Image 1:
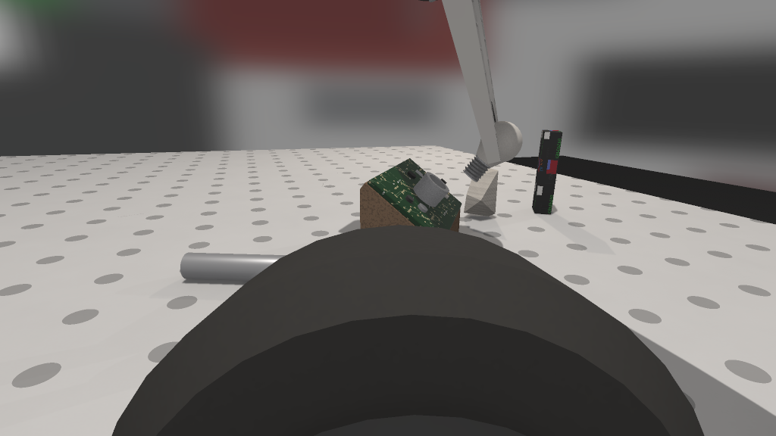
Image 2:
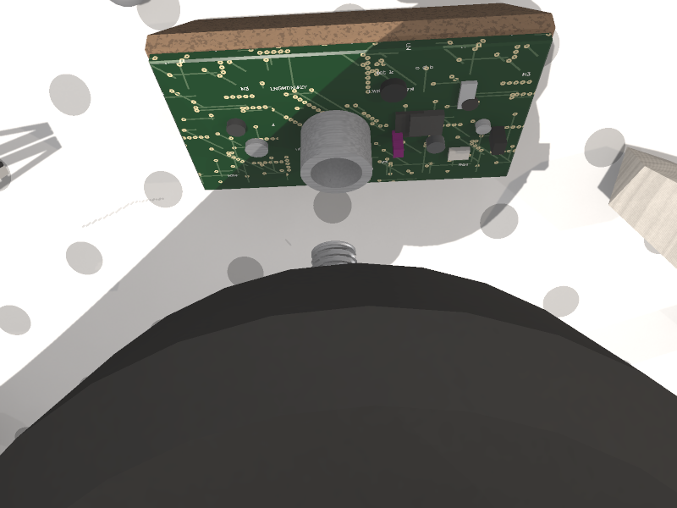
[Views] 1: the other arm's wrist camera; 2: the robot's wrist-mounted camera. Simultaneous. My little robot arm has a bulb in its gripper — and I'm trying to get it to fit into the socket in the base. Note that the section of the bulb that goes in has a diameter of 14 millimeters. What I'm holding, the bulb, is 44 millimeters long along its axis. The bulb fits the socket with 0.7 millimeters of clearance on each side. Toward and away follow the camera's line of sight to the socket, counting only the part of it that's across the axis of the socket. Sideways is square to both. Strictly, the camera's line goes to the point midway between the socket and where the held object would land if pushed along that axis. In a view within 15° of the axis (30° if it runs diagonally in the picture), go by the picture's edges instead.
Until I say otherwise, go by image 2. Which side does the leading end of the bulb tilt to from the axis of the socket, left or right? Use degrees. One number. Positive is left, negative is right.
2
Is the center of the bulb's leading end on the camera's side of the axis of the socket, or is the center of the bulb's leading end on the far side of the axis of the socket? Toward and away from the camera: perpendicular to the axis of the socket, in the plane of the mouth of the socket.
Far side
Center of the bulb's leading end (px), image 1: [469, 175]
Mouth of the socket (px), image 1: [437, 181]
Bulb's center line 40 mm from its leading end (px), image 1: [511, 130]
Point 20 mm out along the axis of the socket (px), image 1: [456, 160]
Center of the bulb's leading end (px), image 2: [333, 250]
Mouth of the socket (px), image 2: [336, 173]
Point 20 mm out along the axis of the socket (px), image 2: [337, 232]
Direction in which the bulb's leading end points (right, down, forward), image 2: [-0.06, -0.89, 0.46]
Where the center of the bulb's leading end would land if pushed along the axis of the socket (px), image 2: [332, 199]
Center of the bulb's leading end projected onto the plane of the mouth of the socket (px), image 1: [452, 195]
